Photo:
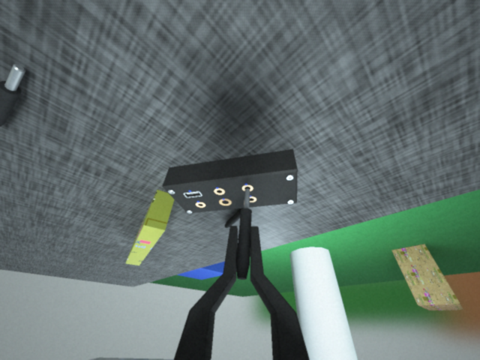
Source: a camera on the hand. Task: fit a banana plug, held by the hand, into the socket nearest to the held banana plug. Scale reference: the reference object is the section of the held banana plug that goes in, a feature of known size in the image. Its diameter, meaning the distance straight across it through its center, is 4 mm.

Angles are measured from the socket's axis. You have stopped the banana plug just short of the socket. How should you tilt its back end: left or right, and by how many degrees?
Right, 3°

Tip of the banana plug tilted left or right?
Right
